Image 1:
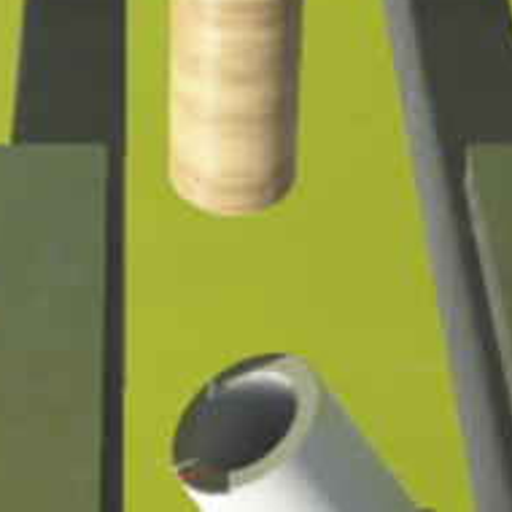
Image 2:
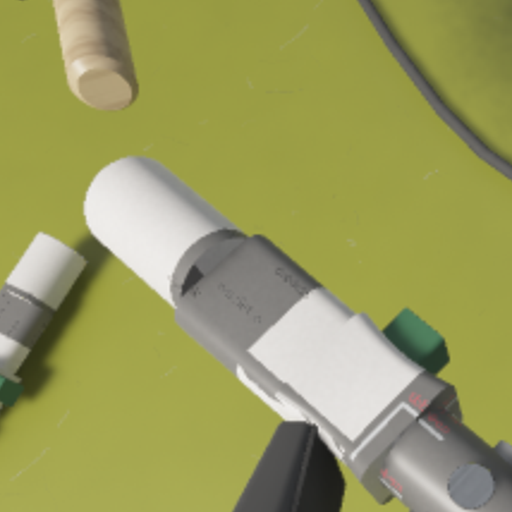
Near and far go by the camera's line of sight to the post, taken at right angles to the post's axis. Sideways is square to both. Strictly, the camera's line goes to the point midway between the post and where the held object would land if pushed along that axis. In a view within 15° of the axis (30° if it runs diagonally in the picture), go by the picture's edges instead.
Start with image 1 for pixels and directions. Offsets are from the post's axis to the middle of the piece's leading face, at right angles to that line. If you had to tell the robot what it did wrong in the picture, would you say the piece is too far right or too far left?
I'd say it's too far right.

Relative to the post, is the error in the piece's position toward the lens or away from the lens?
Toward the lens

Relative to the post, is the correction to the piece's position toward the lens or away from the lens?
Away from the lens

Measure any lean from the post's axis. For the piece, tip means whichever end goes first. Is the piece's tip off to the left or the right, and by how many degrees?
The left, 30°

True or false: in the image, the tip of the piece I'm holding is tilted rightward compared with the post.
False

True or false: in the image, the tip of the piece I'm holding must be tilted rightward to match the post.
True
